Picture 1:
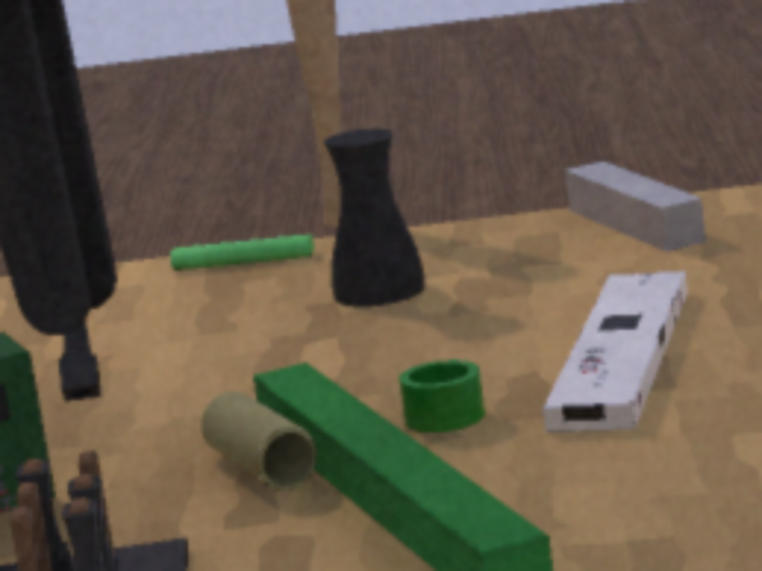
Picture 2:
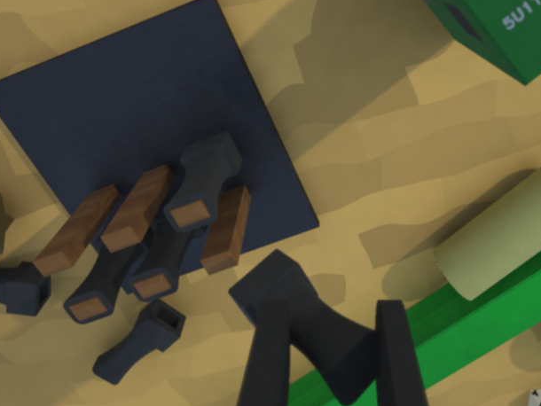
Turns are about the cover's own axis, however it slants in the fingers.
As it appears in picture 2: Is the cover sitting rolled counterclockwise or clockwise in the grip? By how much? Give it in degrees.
Counterclockwise, 29.5°
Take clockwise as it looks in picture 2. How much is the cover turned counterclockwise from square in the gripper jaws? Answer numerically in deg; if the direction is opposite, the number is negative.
29.5
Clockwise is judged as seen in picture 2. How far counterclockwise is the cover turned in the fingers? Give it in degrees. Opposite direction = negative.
29.5
